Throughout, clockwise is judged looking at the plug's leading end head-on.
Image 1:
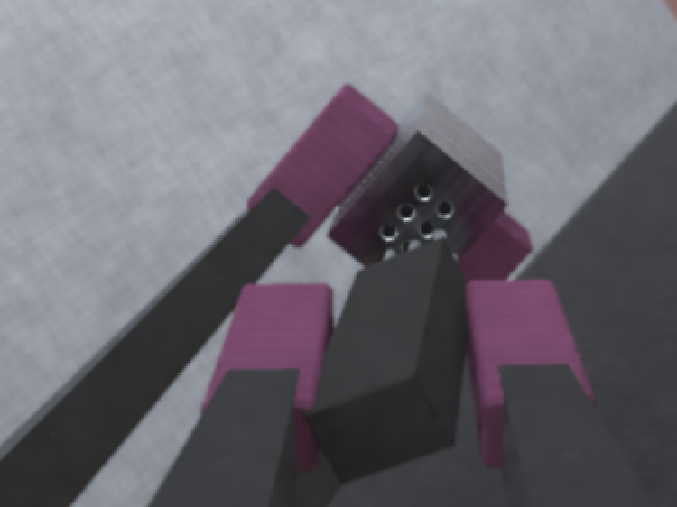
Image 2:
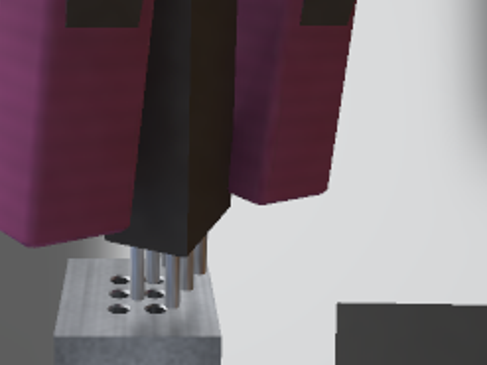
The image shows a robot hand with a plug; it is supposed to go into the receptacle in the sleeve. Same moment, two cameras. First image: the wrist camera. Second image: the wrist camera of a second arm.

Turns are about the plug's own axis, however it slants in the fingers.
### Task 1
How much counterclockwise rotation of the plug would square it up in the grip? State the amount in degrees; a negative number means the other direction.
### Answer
+26.1

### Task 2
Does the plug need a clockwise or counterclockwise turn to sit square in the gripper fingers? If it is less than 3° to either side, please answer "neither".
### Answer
counterclockwise
